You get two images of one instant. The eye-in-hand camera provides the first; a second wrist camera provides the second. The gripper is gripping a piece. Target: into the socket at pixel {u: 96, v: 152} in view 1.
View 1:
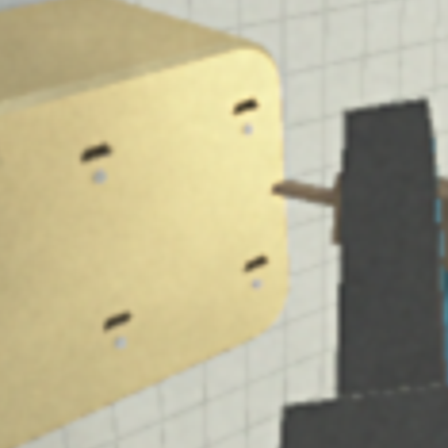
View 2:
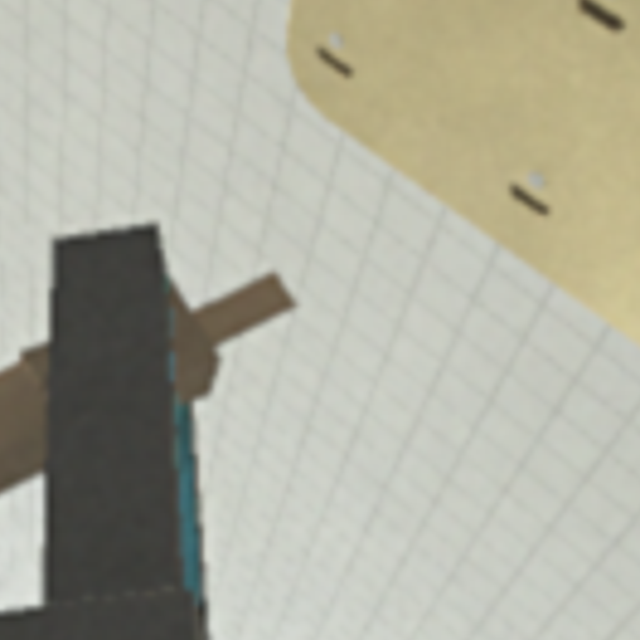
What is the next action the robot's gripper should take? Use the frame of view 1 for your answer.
Tilt the piece's tail end 9° down in the image and 13° toward the camera, pivoting on its tip. Twist it 8° counterclockwise, as seen from its tail end. Move the piece 6.1 mm down in the image and 9.8 mm toward the camera. Then push it straight in.
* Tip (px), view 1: (279, 185)
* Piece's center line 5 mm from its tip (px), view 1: (309, 192)
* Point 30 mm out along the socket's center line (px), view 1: (221, 209)
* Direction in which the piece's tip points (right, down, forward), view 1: [-0.88, -0.22, 0.43]
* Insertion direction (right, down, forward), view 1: [-0.71, -0.33, 0.62]
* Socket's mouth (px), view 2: (528, 201)
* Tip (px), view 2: (285, 290)
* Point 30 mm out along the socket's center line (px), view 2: (356, 365)
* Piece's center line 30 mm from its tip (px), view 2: (44, 410)
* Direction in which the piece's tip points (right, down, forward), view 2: [0.87, -0.45, 0.22]
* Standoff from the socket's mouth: 28.4 mm
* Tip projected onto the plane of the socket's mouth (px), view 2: (448, 141)
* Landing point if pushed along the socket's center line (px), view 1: (160, 136)
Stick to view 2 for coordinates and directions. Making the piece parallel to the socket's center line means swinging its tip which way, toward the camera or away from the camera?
Away
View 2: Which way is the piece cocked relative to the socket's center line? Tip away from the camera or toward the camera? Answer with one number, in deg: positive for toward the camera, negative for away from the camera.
6
